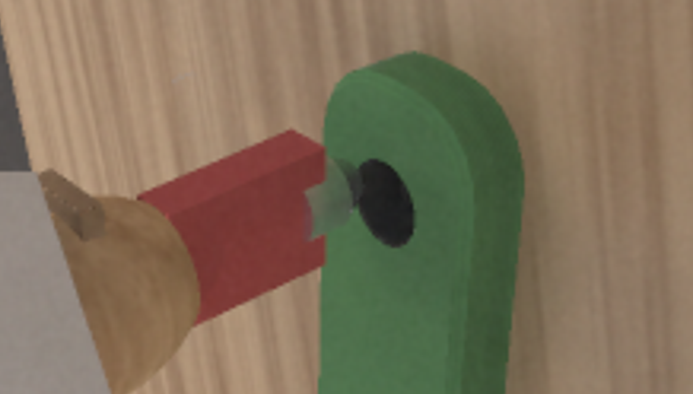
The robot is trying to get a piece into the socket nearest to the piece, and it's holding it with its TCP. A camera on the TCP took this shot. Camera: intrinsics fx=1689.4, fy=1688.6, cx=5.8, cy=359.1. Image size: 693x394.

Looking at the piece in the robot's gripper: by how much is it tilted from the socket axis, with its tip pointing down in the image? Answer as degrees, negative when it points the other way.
-2
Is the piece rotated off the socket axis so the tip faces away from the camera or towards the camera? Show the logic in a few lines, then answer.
Tip at (350, 178)
30 mm back along its center line: (121, 282)
If it were straight, that would be at (112, 272)
The difference has a component of 3.9 px towards the camera
At about 4.21 px/mm, that's 3.9 / 4.21 = 0.9 mm
Its tail end leans asin(0.9 / 30) = 2° that way, so its tip points away from the camera
Final answer: Away
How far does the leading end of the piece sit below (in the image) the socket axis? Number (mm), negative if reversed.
-3.7
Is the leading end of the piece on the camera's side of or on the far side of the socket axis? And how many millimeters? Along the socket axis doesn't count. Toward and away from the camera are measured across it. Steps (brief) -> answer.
Tip at (350, 178), socket at (383, 203)
Gap along the axis ≈ 0.6 mm
Pushed straight in, it lands at (354, 177)
Its miss has a component of 17.9 px away from the camera
Scale that way ≈ 5.38 px/mm
Offset = 17.9 / 5.38 = 3.3 mm
Final answer: Far side, 3.3 mm
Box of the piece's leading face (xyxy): [337, 160, 363, 196]
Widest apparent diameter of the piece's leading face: 38 px
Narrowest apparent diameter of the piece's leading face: 22 px
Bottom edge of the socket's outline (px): (400, 244)
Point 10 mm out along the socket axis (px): (307, 234)
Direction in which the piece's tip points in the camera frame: [0.84, -0.39, 0.38]
